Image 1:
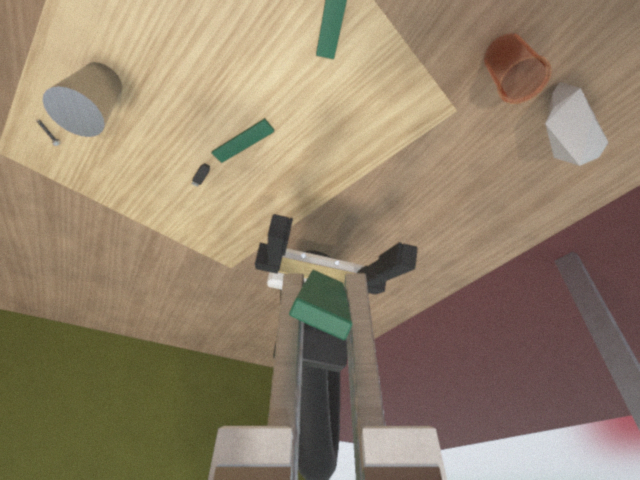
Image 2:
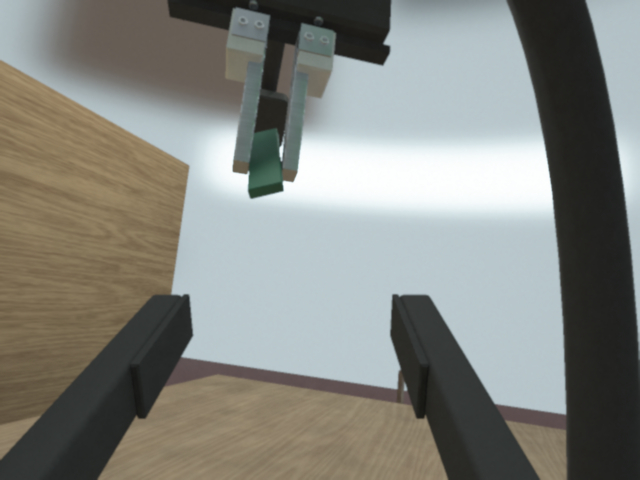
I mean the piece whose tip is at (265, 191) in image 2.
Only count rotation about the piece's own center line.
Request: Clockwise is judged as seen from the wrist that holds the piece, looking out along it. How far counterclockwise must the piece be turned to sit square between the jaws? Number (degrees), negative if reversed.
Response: 23.9
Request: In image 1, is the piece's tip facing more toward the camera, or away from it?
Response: Away
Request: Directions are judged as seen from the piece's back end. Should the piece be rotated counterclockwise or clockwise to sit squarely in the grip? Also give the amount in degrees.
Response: Counterclockwise, 23.9°
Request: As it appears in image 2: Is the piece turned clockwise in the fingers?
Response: No
